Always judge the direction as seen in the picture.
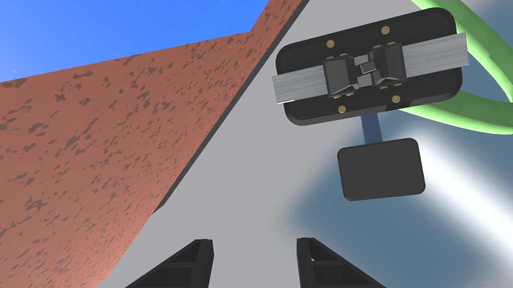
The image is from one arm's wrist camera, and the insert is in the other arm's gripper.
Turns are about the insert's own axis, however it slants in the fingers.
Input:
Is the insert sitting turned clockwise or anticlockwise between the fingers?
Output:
anticlockwise
